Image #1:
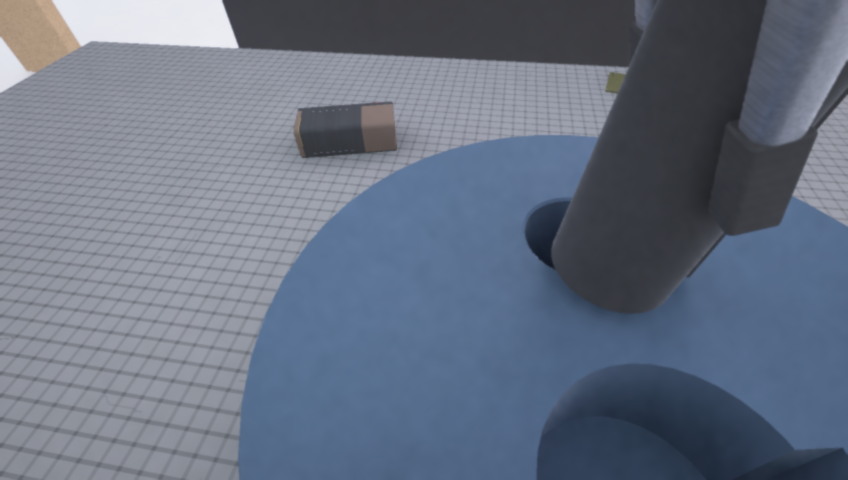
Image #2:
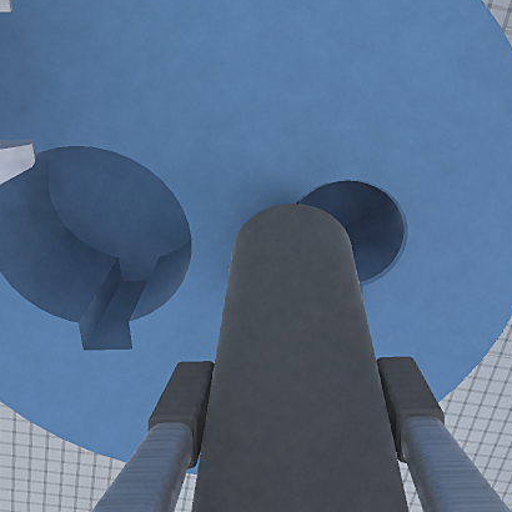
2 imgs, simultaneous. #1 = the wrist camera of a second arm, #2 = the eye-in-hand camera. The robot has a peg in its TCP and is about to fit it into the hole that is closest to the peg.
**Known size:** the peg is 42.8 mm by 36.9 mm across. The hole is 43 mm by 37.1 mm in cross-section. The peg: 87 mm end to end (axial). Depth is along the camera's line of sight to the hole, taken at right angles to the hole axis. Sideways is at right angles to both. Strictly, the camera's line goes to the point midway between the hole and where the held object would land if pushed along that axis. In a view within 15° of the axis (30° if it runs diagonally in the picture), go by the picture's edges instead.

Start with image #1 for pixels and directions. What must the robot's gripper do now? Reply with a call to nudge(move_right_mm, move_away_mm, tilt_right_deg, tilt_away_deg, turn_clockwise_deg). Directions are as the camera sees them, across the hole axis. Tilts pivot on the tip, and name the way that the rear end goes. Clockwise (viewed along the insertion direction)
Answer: nudge(-12.5, 12.3, -4, -3, 0)
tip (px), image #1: (609, 264)
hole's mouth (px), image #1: (578, 234)
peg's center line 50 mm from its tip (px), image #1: (696, 122)
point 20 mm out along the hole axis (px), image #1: (594, 190)
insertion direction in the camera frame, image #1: [0.02, 0.67, 0.74]
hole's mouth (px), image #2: (346, 236)
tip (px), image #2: (292, 255)
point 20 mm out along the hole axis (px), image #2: (354, 272)
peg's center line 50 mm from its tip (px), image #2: (296, 401)
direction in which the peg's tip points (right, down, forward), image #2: [-0.03, -0.40, 0.92]
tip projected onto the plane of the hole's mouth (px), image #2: (292, 248)
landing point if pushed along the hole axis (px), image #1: (606, 271)
